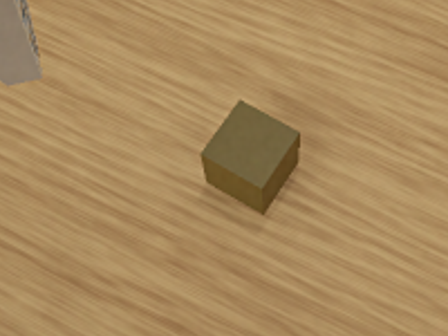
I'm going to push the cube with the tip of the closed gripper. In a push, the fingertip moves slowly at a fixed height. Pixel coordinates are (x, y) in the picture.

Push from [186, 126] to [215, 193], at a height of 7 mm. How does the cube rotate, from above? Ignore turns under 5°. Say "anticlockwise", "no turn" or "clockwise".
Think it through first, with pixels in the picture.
In the picture, it goes mostly down.
The center of mass is at [251, 157]. Projected to the push's height, it's at [252, 165].
The push's line passes left of the center of mass.
Pushing down, left of the center of mass, turns it counterclockwise.
Answer: anticlockwise
